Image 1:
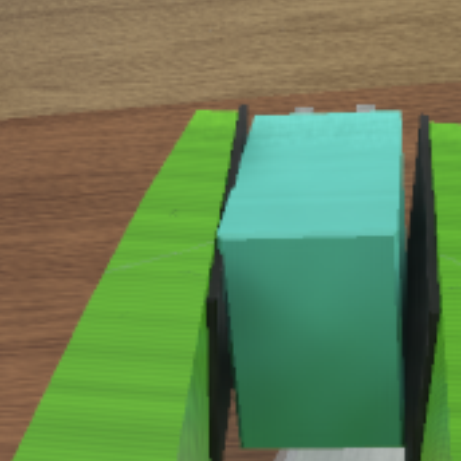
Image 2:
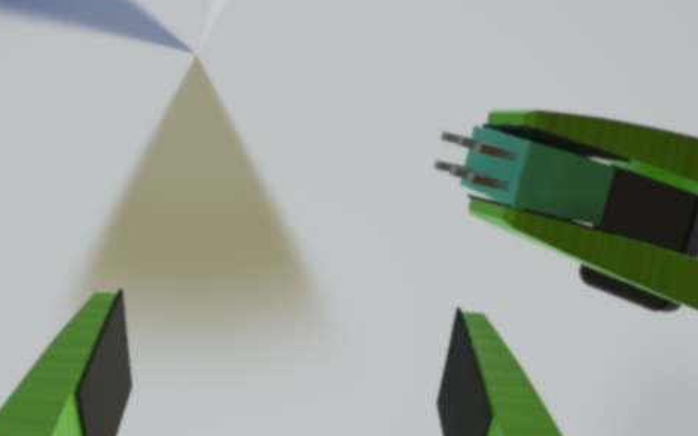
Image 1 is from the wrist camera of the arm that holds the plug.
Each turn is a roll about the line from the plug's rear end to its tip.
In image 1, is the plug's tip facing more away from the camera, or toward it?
Away
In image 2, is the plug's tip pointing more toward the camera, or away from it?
Toward
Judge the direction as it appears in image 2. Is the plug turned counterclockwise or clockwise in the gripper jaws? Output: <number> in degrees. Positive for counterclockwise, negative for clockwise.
-6
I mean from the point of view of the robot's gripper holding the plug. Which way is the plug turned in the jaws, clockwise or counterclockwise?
Counterclockwise
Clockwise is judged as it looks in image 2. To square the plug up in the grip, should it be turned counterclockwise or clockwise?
Counterclockwise
